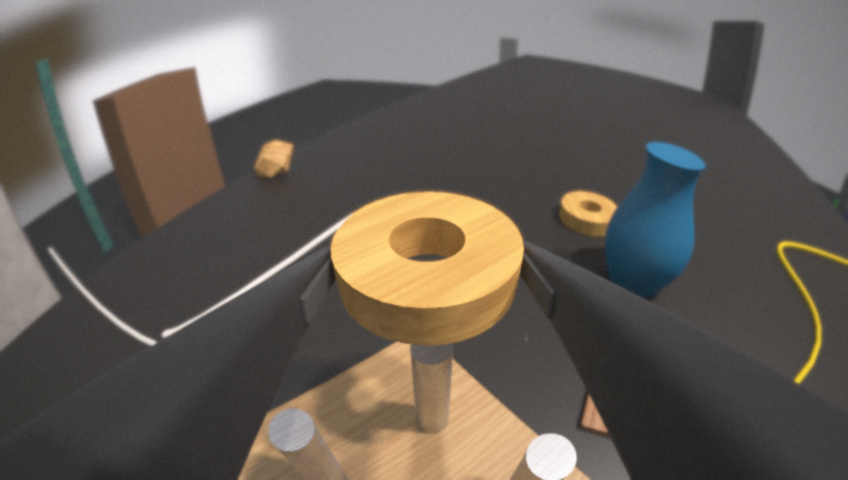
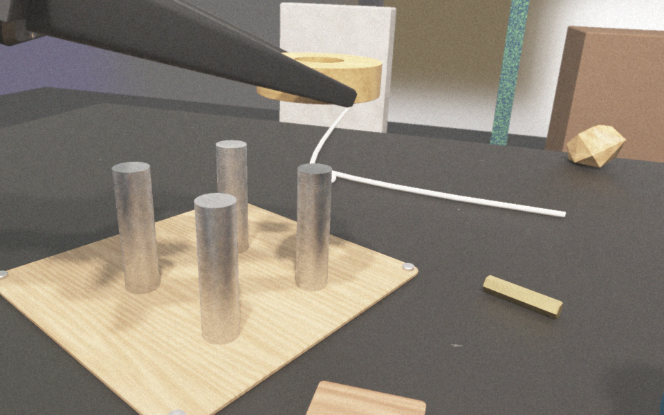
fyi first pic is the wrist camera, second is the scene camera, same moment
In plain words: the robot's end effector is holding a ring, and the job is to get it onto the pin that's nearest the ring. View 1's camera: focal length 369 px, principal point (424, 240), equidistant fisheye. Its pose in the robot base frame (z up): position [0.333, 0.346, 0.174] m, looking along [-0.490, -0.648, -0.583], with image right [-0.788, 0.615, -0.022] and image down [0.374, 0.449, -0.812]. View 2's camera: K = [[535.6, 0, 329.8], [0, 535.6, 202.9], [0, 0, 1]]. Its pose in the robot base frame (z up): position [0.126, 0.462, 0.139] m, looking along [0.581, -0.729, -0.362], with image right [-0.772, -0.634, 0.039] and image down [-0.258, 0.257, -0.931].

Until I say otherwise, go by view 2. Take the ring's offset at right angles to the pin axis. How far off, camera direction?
1.1 mm too far from the camera.
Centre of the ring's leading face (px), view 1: (427, 275)
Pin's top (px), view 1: (431, 347)
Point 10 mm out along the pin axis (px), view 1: (431, 330)
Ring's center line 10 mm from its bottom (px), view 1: (427, 249)
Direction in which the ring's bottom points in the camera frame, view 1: [0.02, 0.81, 0.58]
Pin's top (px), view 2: (315, 168)
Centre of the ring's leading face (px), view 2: (318, 92)
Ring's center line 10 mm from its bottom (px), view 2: (319, 69)
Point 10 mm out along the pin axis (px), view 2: (315, 147)
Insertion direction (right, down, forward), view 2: [-0.04, 0.93, 0.36]
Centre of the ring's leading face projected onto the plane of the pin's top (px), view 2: (316, 167)
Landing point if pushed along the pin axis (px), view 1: (429, 345)
